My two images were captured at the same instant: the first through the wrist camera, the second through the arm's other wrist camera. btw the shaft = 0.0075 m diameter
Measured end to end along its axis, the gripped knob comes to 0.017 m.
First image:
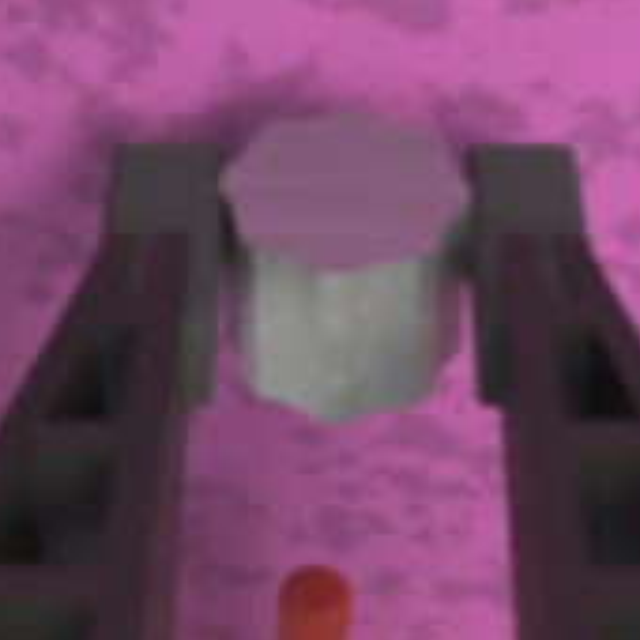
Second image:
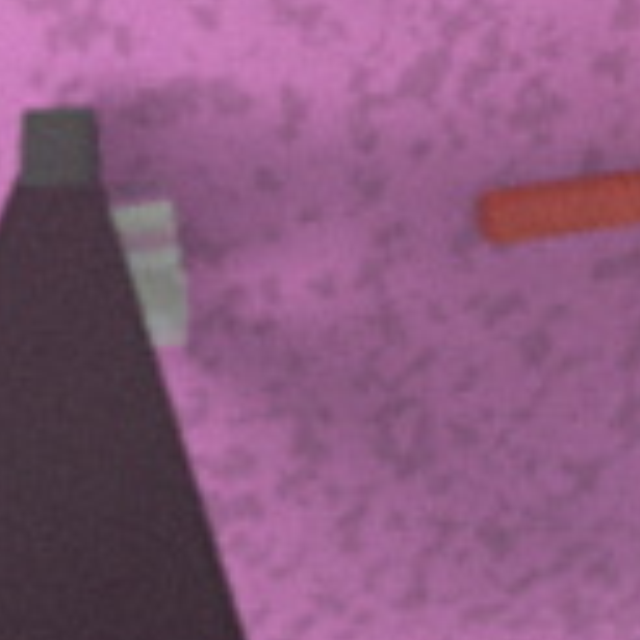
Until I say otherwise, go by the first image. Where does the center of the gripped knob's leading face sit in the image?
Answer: [344, 338]

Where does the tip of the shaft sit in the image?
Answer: [316, 590]

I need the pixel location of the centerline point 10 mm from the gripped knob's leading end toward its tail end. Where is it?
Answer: [344, 253]

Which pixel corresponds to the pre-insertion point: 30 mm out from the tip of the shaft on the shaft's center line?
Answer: [336, 412]

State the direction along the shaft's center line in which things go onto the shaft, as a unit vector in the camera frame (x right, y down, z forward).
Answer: [-0.07, 0.74, 0.67]

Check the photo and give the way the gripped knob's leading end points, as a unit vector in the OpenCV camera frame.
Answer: [0.00, 0.80, 0.61]

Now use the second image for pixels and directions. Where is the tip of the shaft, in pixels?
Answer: [484, 218]

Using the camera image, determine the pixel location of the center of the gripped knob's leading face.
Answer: [174, 258]

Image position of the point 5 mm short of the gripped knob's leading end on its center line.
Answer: [133, 264]

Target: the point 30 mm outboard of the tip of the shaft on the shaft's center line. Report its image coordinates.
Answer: [260, 248]

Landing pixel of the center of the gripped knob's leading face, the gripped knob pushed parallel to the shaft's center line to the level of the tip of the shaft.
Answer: [484, 218]

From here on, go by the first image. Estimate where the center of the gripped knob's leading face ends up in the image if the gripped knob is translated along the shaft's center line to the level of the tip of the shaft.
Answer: [316, 590]

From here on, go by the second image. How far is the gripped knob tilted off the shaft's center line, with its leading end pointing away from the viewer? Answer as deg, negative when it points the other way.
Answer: -6

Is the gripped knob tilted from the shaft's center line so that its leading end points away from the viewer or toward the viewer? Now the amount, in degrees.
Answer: toward, 6°
